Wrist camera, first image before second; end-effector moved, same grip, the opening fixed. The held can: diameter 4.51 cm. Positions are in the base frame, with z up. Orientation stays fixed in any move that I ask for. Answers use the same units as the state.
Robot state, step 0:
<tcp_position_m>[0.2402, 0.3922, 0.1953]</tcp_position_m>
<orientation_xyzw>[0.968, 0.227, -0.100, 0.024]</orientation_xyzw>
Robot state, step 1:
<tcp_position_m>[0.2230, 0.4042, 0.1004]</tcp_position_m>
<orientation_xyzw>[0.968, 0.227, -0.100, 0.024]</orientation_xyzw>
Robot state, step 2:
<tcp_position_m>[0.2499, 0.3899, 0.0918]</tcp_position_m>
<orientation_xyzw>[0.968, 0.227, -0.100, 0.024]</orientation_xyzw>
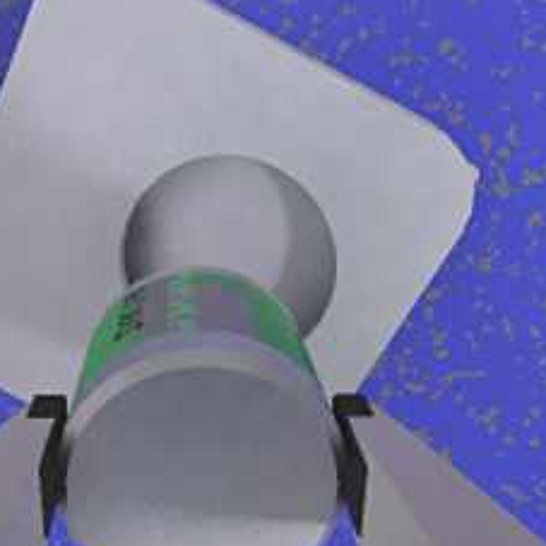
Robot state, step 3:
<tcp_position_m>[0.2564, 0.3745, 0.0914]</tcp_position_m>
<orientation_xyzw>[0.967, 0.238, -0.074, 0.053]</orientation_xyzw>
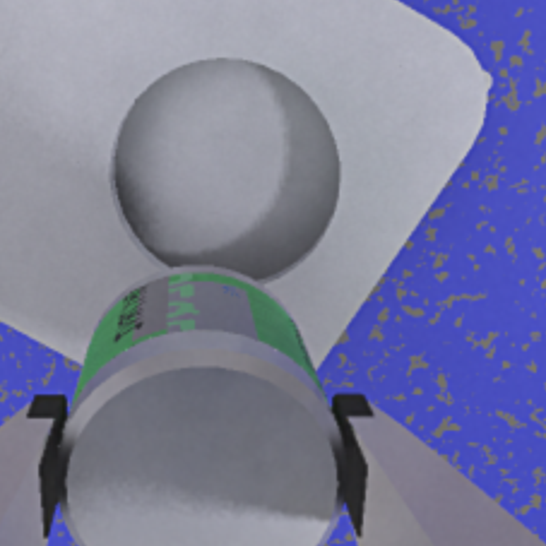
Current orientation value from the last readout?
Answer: [0.967, 0.238, -0.074, 0.053]
